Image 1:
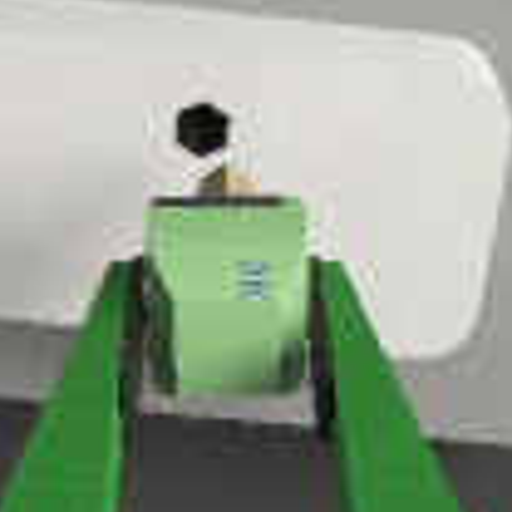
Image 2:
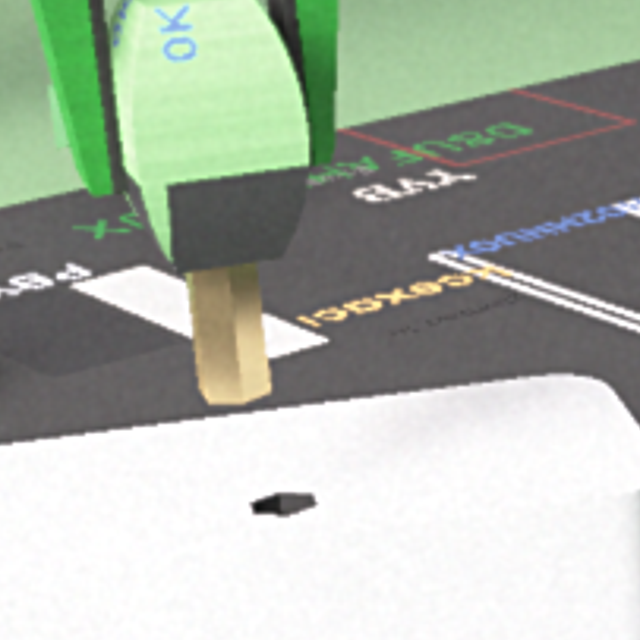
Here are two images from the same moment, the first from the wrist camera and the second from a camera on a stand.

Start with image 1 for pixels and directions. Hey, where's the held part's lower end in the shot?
(226, 191)
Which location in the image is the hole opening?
(202, 129)
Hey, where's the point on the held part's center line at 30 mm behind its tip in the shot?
(227, 304)
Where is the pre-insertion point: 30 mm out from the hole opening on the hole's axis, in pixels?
(199, 228)
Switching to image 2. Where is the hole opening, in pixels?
(283, 504)
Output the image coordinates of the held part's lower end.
(235, 392)
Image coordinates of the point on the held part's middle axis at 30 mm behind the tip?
(200, 94)
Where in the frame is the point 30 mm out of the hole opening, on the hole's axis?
(250, 213)
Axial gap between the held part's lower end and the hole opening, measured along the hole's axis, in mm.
11.2 mm
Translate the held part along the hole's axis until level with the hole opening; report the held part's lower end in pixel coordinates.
(248, 497)
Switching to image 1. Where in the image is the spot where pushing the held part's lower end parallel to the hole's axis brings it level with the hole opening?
(225, 156)
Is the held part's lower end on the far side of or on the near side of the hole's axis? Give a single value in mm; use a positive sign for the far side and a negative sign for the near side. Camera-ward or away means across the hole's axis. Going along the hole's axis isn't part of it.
3.3
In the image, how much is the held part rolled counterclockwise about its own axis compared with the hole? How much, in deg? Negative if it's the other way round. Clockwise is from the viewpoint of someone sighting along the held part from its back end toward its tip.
7
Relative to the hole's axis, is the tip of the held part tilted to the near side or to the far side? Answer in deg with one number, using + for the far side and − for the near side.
0
